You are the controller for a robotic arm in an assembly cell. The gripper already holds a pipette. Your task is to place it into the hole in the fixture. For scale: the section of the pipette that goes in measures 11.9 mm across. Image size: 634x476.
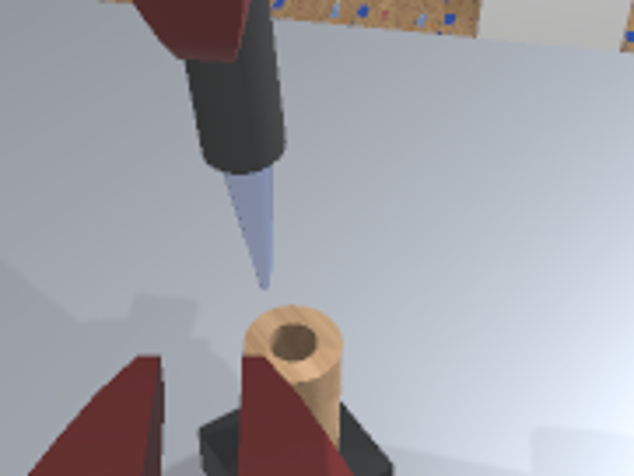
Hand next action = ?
Swing the pipette's top 5° to the right, pivoting on its bottom. Move the pipette 6 mm to the right and 1 mm nearer to the camera. Then guide it straight in.
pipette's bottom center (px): (265, 287)
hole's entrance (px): (293, 342)
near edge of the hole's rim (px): (293, 361)
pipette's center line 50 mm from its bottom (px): (240, 123)
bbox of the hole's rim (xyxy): [268, 323, 317, 361]
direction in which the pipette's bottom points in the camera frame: [0.10, 0.75, 0.65]
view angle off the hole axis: 40°
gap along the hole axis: 19 mm
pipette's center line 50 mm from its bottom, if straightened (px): (259, 122)
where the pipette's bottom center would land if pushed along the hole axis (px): (267, 338)
